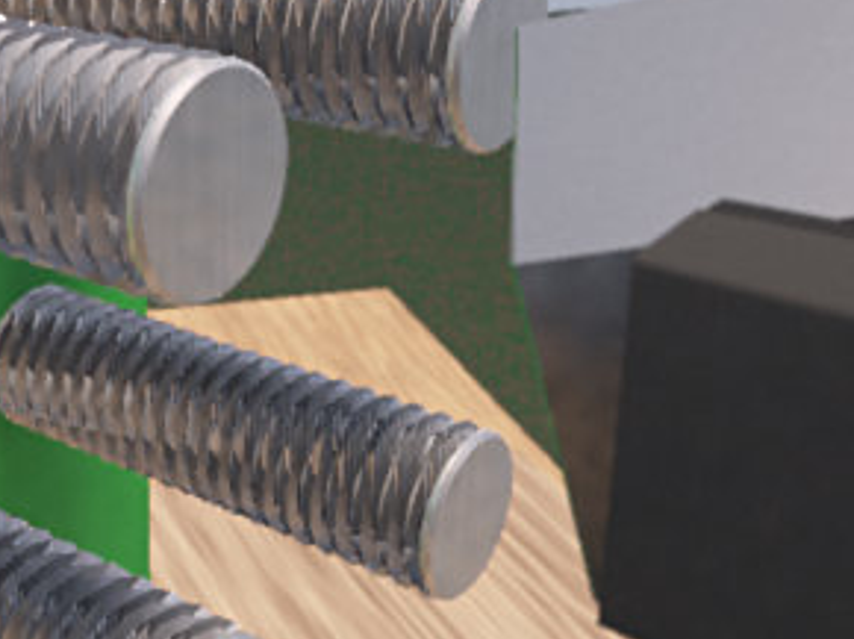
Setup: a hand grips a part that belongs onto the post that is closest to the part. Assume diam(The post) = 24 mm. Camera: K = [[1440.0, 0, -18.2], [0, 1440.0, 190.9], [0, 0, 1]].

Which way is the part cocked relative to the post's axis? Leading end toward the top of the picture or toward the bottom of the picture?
down
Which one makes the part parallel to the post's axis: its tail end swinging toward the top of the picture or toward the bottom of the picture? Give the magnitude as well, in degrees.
23° down
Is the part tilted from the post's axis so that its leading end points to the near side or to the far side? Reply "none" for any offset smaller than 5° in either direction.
near side
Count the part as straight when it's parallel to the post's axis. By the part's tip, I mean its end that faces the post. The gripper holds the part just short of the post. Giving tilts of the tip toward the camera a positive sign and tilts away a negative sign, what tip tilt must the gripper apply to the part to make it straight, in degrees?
-10°
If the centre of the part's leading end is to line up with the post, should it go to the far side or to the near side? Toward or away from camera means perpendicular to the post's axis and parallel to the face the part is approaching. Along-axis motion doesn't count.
far side
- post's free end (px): (218, 185)
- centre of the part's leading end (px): (585, 324)
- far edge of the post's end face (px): (280, 202)
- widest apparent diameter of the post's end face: 241 px
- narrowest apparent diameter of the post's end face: 135 px
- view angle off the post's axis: 56°
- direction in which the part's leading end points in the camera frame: [-0.84, 0.17, 0.51]
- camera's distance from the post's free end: 13.2 cm
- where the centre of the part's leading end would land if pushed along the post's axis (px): (186, 219)
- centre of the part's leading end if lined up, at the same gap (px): (615, 281)
